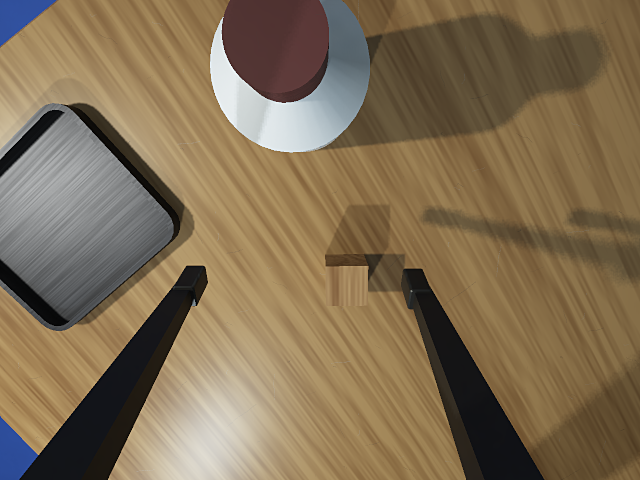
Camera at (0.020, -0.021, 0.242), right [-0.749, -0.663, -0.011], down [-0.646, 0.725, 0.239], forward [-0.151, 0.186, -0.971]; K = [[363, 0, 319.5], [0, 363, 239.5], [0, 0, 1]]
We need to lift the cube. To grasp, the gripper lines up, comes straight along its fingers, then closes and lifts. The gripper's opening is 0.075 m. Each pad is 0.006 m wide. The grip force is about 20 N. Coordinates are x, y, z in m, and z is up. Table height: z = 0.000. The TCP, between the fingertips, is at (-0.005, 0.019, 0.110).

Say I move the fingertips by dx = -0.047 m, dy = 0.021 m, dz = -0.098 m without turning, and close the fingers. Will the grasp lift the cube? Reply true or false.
true

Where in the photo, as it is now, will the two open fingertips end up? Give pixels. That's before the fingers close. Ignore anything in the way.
(288, 292) and (399, 293)

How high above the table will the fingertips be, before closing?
0.012 m
